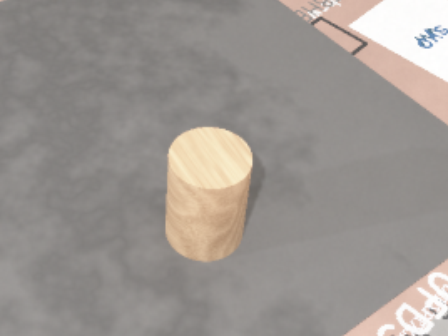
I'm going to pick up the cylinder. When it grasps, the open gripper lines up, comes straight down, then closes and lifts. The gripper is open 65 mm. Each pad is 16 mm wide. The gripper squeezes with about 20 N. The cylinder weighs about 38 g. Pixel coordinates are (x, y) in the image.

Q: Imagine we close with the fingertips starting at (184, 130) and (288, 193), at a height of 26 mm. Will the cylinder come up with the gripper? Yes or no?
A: No
